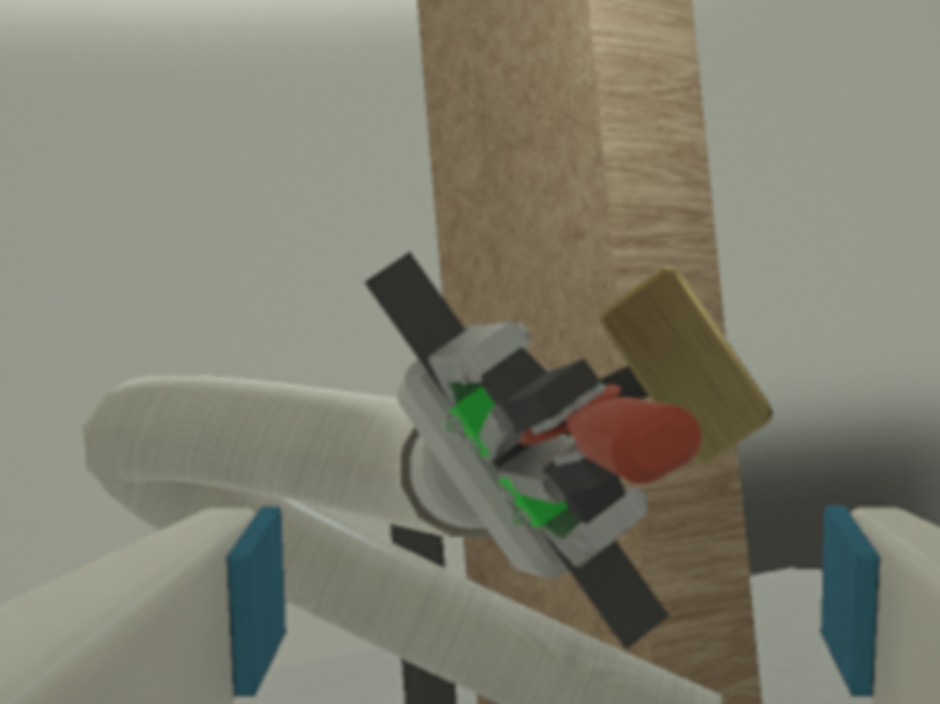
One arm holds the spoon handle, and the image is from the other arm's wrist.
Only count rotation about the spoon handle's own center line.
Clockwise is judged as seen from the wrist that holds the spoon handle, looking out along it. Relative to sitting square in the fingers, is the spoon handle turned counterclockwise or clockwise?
counterclockwise

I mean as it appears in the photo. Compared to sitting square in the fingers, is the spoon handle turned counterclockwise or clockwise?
clockwise

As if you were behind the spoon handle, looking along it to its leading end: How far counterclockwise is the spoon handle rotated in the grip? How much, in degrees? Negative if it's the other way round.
6

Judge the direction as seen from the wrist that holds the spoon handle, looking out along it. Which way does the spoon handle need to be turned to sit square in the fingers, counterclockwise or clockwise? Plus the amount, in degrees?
clockwise, 6°
